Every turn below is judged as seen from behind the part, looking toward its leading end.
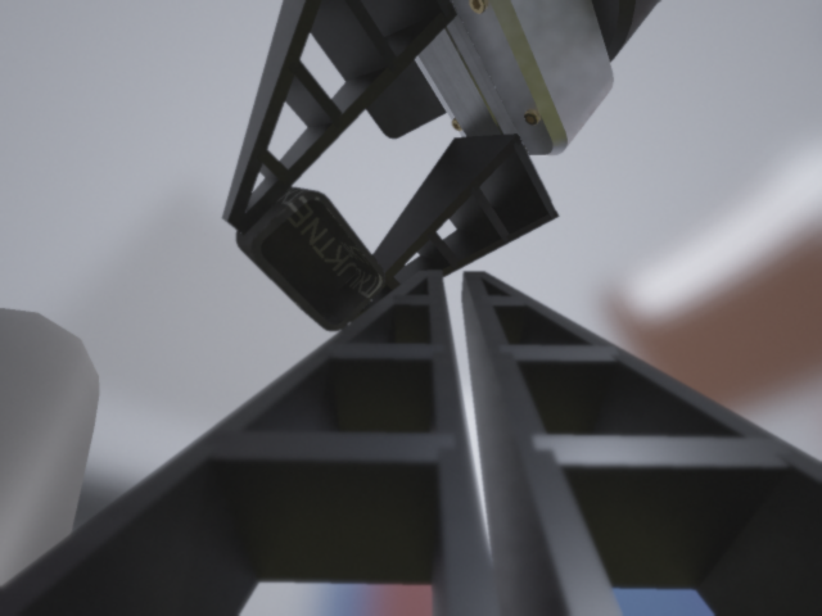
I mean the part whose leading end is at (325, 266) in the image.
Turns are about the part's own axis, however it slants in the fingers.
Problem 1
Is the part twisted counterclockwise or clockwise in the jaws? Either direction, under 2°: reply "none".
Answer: Counterclockwise
